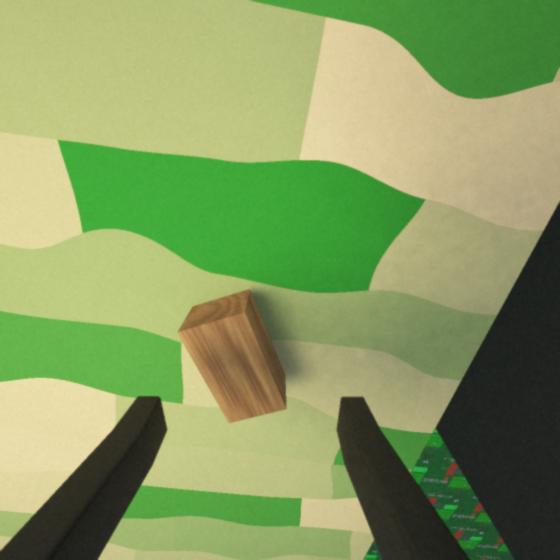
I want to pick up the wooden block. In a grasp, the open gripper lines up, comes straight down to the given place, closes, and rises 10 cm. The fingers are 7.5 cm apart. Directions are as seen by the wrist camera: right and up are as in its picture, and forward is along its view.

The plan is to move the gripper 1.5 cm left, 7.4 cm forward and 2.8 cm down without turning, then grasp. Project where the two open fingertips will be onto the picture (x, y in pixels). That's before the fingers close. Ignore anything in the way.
(189, 401) and (295, 401)

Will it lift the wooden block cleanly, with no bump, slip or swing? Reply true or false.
false

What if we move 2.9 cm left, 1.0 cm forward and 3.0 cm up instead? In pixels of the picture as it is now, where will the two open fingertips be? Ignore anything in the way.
(111, 340) and (271, 340)

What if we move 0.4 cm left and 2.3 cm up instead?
(155, 360) and (329, 360)

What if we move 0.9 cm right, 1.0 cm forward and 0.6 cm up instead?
(193, 391) and (353, 391)

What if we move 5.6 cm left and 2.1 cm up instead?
(35, 366) and (210, 366)

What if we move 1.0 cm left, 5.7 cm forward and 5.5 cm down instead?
(187, 455) and (304, 455)

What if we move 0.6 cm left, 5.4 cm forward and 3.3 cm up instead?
(191, 320) and (310, 320)

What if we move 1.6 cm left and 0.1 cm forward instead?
(127, 413) and (300, 413)

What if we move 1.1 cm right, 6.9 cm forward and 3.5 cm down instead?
(223, 415) and (332, 415)
